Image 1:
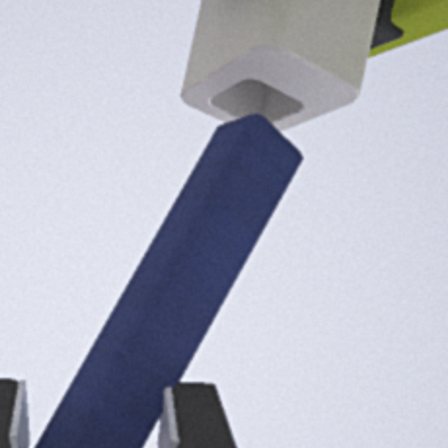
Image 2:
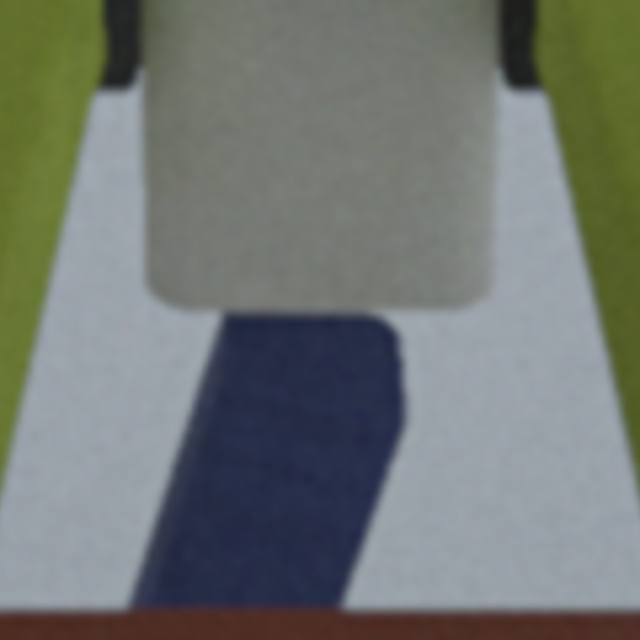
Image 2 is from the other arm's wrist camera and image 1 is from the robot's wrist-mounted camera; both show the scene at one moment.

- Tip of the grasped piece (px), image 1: (260, 140)
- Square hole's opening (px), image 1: (255, 104)
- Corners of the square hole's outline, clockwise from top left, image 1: (204, 102), (250, 76), (309, 107), (259, 128)
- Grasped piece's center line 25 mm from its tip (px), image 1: (202, 243)
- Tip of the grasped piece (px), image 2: (317, 347)
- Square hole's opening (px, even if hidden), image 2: (326, 201)
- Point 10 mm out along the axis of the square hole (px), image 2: (326, 314)
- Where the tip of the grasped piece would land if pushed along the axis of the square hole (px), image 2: (317, 231)
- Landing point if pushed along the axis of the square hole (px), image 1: (270, 94)
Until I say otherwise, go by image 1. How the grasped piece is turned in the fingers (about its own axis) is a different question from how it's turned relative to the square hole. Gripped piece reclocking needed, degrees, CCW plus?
+27°
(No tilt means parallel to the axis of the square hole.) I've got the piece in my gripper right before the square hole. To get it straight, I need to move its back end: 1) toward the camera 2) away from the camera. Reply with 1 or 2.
2
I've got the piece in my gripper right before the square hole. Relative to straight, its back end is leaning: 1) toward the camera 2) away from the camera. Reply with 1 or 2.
1
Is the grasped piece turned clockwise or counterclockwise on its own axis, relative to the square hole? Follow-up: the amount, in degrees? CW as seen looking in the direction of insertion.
1° clockwise
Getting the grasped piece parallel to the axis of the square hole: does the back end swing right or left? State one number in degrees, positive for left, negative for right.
-16
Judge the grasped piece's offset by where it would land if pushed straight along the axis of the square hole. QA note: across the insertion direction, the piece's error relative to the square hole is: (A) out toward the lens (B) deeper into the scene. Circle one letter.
A
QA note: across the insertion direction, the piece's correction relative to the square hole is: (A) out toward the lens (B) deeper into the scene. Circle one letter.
B
